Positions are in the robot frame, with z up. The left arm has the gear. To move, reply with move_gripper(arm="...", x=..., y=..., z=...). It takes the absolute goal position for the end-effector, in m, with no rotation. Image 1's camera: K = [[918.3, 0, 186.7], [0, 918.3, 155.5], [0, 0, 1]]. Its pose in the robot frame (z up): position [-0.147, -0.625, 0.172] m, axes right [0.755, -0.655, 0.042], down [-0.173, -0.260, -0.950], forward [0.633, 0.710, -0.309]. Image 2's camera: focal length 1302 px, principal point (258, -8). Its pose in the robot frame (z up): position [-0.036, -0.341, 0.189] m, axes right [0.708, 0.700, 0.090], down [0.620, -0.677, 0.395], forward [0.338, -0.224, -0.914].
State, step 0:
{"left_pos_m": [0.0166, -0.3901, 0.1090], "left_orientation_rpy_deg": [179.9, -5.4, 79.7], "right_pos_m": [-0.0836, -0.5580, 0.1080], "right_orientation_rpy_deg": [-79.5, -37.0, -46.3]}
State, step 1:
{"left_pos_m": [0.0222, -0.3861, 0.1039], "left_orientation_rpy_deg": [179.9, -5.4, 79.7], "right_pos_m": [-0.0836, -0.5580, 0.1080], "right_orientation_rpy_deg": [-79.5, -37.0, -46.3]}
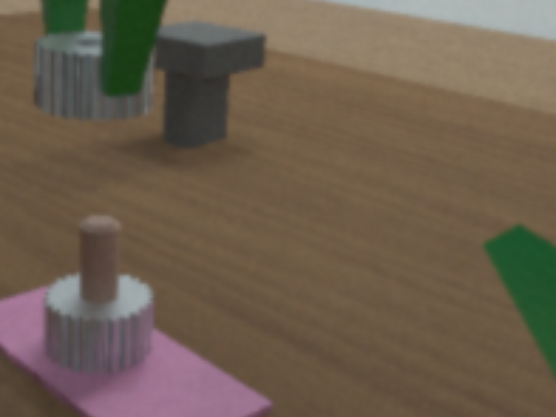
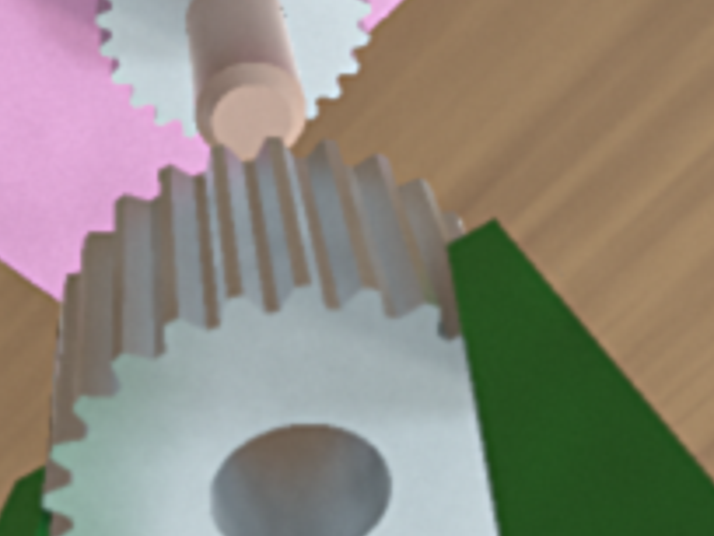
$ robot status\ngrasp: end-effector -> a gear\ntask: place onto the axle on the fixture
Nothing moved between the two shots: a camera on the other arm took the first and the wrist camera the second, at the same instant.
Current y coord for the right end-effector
-0.5580 m
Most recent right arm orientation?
[-79.5, -37.0, -46.3]
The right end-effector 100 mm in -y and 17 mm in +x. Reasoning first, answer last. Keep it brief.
Now at [-0.0836, -0.5580, 0.1080]
Move by [0.0170, -0.1000, 0.0000]
x: -0.0836 + 0.0170 = -0.0666
y: -0.5580 - 0.1000 = -0.6580
z: 0.1080 + 0.0000 = 0.1080
So: move_gripper(arm="right", x=-0.0666, y=-0.6580, z=0.1080)
